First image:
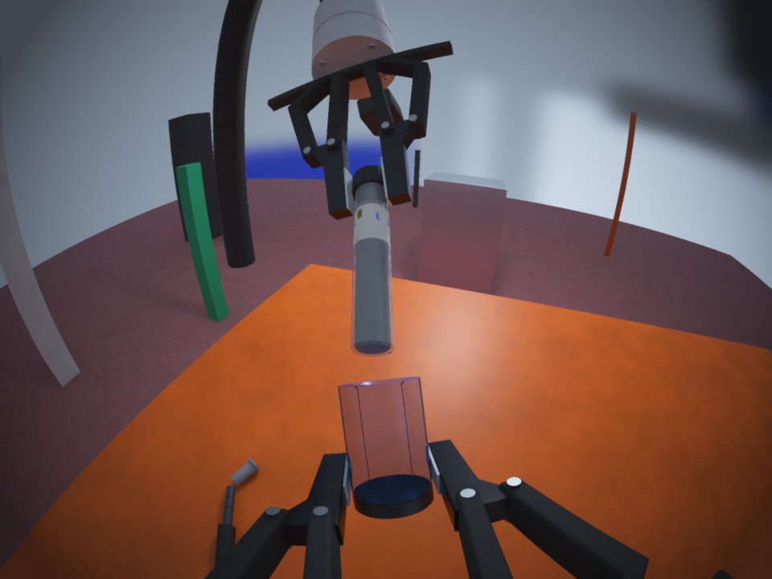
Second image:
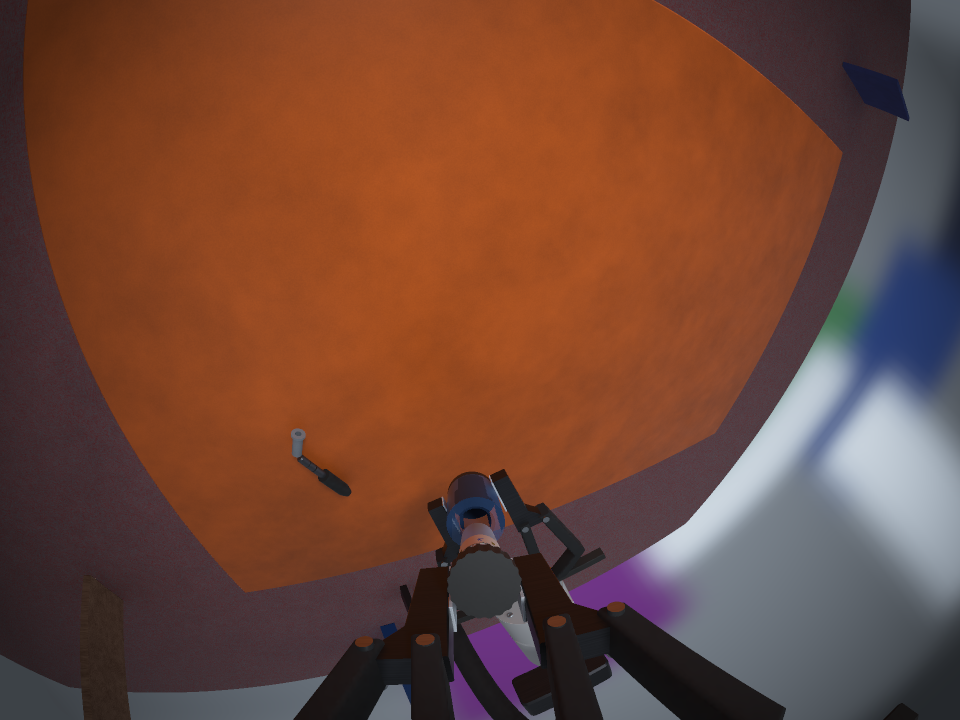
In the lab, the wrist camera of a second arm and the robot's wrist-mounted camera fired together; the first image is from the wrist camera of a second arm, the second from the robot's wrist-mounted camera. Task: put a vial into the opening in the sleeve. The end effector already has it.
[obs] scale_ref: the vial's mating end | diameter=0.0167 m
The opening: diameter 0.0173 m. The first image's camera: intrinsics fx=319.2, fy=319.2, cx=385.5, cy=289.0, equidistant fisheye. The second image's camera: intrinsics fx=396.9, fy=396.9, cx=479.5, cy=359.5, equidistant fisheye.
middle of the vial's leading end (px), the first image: (372, 350)
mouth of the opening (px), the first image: (379, 381)
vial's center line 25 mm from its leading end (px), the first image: (372, 293)
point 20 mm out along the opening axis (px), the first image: (373, 331)
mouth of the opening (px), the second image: (475, 523)
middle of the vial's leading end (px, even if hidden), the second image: (477, 538)
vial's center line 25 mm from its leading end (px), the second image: (478, 545)
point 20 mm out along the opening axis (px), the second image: (478, 539)
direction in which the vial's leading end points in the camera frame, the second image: [-0.02, 0.30, 0.95]
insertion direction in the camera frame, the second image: [-0.07, 0.00, 1.00]
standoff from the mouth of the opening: 12.2 mm
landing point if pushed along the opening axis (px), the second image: (476, 528)
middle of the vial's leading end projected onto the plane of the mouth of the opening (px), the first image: (376, 382)
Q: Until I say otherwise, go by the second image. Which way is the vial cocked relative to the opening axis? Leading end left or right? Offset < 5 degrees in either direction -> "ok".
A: ok
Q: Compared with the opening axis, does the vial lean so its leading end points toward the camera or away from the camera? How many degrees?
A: away, 18 degrees
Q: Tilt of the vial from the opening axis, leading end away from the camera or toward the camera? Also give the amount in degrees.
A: away, 18 degrees
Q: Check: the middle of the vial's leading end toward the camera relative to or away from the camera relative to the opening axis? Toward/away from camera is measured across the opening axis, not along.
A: away
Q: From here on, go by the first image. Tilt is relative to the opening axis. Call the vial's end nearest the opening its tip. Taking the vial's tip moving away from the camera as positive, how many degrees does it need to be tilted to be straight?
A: 17°
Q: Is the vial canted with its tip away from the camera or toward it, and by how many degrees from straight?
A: Tip toward the camera, 17°
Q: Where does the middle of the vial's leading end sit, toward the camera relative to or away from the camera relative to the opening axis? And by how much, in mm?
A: toward, 2.8 mm
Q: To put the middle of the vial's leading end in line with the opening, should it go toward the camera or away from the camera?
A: away
